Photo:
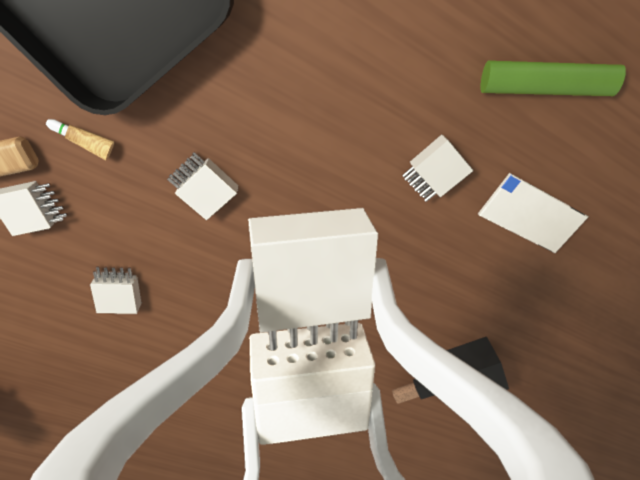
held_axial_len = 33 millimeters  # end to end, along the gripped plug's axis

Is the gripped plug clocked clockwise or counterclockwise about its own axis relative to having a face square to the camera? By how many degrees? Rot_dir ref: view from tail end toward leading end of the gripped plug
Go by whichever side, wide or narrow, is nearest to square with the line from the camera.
Counterclockwise, 10°
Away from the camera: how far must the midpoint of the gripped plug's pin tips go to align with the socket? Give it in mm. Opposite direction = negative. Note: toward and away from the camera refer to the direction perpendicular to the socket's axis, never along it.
2
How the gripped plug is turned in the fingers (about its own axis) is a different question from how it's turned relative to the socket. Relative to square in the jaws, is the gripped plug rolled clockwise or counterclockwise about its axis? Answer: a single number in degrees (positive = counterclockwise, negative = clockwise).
10
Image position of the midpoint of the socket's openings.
[310, 349]
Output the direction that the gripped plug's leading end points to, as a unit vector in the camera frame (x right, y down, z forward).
[0.00, 0.84, 0.54]
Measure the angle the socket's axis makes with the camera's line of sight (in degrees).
43°
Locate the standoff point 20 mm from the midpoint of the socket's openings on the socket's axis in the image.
[309, 291]
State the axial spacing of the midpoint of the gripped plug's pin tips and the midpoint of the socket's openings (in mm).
7 mm
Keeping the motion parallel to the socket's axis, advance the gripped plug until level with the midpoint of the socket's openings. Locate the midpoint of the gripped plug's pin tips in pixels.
[312, 354]
